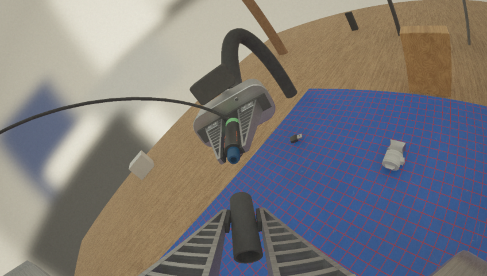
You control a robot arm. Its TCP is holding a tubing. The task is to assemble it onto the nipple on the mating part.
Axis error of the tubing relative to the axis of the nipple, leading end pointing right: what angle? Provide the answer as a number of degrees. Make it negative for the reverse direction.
-2.5
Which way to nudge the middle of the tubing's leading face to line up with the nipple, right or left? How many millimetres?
4.3 mm left
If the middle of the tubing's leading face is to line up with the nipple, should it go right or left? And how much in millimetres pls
4.3 mm left
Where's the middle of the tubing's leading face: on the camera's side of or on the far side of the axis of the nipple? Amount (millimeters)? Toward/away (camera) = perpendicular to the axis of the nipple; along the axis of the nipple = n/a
0.0 mm
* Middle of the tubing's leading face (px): (240, 199)
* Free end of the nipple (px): (233, 159)
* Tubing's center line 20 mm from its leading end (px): (243, 222)
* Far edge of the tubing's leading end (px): (241, 207)
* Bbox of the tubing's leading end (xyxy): [229, 191, 251, 207]
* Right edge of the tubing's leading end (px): (251, 199)
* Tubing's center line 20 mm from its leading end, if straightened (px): (242, 223)
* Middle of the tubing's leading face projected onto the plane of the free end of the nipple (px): (238, 159)
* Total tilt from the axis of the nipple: 3.5°
